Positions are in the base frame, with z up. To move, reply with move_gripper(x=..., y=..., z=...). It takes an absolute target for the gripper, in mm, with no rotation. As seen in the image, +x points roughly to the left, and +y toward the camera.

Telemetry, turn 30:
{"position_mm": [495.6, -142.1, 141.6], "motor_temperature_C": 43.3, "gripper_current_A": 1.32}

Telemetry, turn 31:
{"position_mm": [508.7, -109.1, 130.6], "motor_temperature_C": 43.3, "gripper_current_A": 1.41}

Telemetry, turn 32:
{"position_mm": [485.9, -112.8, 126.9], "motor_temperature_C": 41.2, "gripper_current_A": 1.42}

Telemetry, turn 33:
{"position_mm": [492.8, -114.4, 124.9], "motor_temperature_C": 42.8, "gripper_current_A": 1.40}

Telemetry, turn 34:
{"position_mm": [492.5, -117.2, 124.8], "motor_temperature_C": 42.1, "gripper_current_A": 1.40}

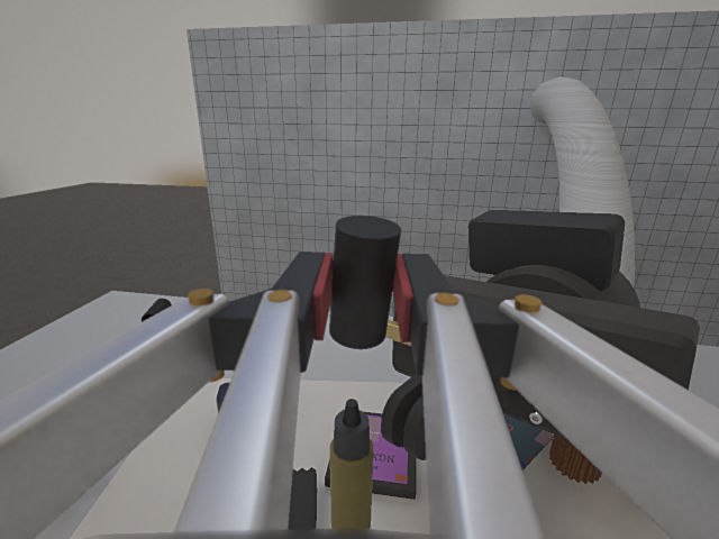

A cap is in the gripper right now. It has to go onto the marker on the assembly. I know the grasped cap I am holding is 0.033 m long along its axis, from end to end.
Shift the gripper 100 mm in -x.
move_gripper(x=392.5, y=-117.2, z=124.8)

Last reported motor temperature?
42.1 C

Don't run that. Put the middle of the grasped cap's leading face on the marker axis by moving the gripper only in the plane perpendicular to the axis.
move_gripper(x=494.1, y=-116.7, z=124.8)
